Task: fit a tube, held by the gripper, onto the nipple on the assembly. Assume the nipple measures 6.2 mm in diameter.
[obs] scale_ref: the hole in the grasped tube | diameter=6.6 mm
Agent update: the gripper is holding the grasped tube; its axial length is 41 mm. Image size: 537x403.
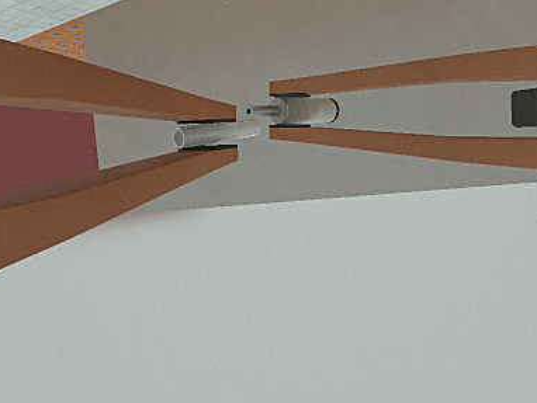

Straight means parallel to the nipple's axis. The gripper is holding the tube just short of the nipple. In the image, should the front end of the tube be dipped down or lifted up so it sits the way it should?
down
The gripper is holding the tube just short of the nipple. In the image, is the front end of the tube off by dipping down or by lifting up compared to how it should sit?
up
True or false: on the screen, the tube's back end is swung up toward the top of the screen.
False
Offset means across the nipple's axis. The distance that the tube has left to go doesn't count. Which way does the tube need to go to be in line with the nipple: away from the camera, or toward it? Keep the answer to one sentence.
It needs to go away from the camera.
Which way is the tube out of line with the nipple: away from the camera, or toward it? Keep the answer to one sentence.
It is out of line toward the camera.
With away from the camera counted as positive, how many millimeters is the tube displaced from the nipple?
-6.2 mm
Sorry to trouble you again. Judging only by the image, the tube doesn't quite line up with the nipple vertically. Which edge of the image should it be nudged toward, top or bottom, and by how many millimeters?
Top, 6.9 mm
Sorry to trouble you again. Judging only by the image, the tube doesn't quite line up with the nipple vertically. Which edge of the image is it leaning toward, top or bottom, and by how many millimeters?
Bottom, 6.9 mm
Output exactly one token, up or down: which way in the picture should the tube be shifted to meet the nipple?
up
